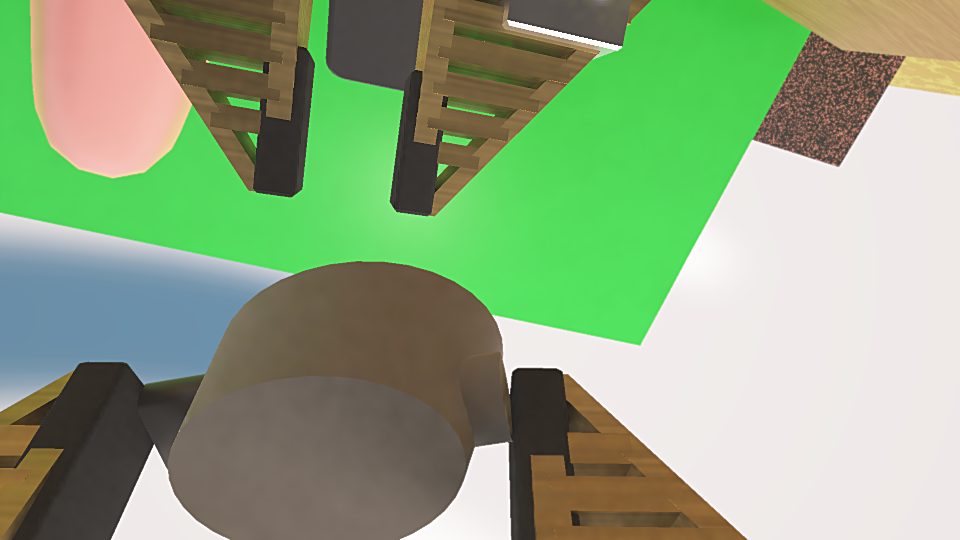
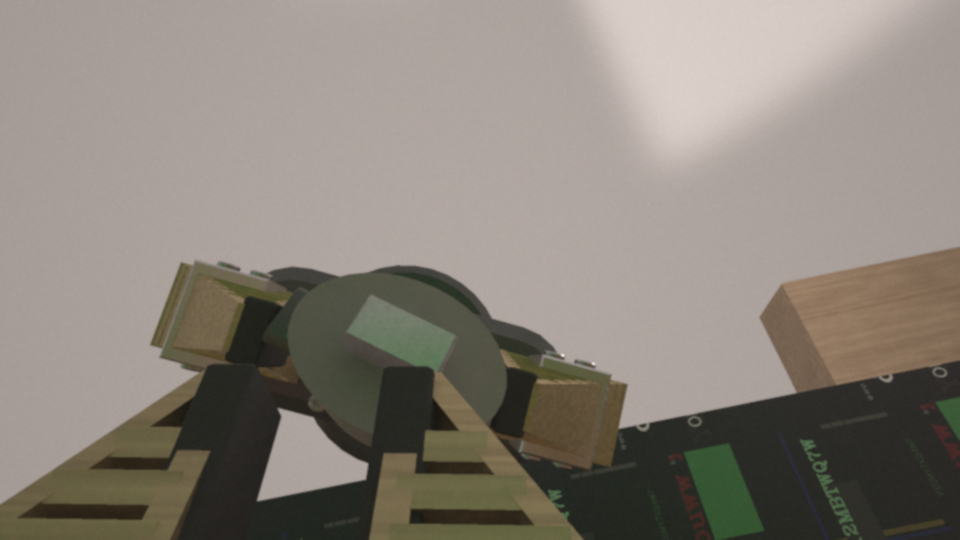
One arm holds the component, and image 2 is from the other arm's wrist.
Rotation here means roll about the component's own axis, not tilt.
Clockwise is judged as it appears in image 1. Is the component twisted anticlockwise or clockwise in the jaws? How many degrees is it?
11.5 deg anticlockwise
